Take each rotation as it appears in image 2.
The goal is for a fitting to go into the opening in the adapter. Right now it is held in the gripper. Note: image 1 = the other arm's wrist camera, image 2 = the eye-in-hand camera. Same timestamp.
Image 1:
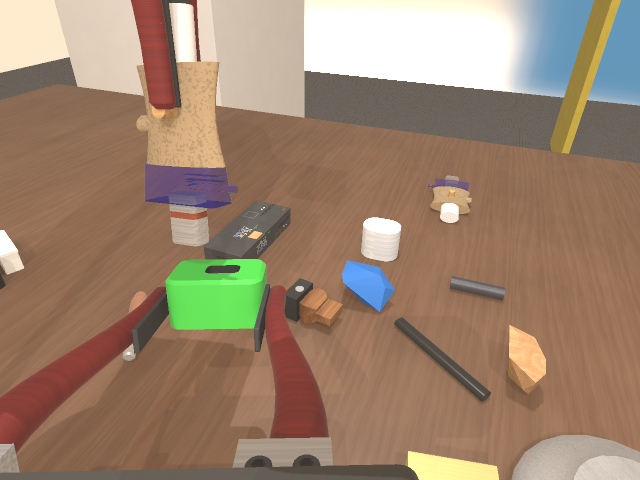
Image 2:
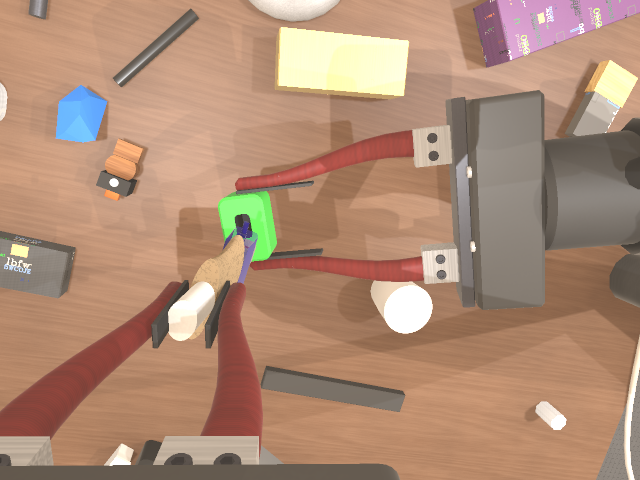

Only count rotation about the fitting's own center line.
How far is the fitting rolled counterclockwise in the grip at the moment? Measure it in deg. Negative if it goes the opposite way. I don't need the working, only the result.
-17
